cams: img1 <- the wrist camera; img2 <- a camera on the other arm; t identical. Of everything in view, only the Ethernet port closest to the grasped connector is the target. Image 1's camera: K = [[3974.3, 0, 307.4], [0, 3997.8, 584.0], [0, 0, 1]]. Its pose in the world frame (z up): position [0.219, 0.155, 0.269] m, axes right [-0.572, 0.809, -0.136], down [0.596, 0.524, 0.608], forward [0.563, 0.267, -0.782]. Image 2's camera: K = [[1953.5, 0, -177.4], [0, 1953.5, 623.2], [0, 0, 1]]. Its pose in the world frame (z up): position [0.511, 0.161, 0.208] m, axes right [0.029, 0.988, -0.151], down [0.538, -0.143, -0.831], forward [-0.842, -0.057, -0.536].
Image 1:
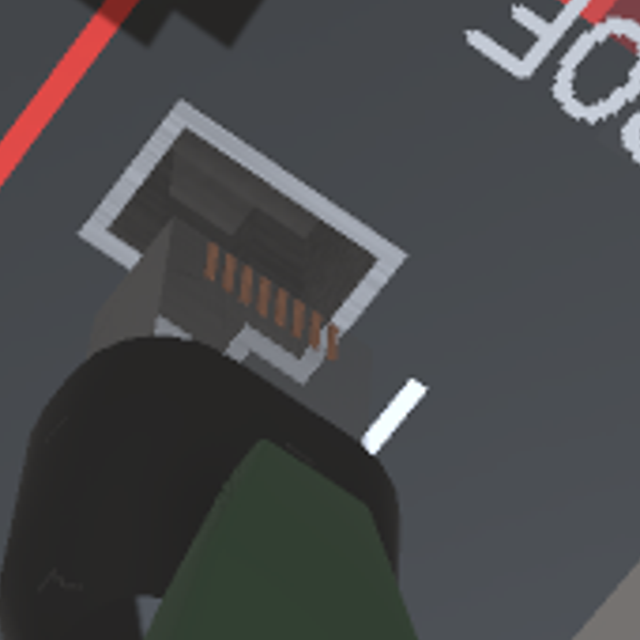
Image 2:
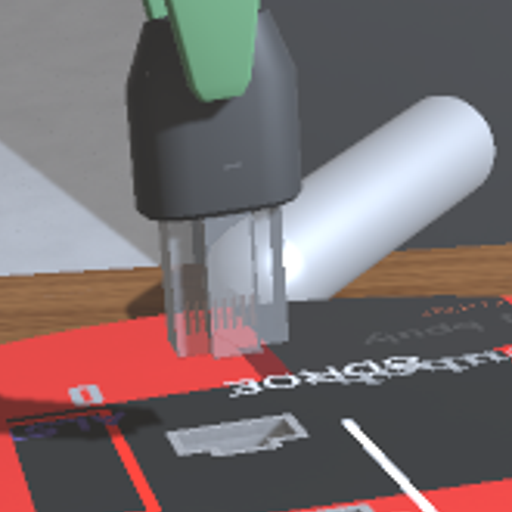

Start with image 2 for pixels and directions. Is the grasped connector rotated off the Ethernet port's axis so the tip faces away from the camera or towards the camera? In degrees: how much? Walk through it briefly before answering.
Tip at [227, 342]
20 mm back along its center line: [214, 155]
If it were straight, that would be at [211, 153]
The difference has a component of 1.4 px towards the camera
At about 1.6 px/mm, that's 1.4 / 1.6 = 0.9 mm
Its back end leans asin(0.9 / 20) = 3° that way, so its tip points away from the camera
So: away, 3°

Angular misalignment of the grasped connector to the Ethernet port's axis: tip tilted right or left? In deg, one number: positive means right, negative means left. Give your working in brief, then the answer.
Tip at [227, 342]
20 mm back along its center line: [214, 155]
If it were straight, that would be at [211, 153]
The difference has a component of 2.7 px right
At about 9.98 px/mm, that's 2.7 / 9.98 = 0.3 mm
Its back end leans asin(0.3 / 20) = 1° that way, so its tip points left
So: -1

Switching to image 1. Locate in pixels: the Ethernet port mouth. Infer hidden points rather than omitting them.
[242, 244]

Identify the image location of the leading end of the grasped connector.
[234, 330]

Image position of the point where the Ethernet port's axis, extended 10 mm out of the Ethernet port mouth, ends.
[235, 329]

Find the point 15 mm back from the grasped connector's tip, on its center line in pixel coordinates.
[214, 485]

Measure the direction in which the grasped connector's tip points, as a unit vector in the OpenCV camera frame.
[0.04, -0.51, 0.86]

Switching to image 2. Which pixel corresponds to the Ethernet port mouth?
[235, 434]

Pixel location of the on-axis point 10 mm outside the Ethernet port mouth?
[228, 344]

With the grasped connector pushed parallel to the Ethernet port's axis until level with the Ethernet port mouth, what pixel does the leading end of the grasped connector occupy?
[235, 434]

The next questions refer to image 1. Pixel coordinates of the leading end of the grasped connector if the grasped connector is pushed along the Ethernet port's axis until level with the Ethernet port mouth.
[241, 243]

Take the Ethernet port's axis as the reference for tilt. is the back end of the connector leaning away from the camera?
yes

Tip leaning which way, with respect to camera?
Toward the camera.
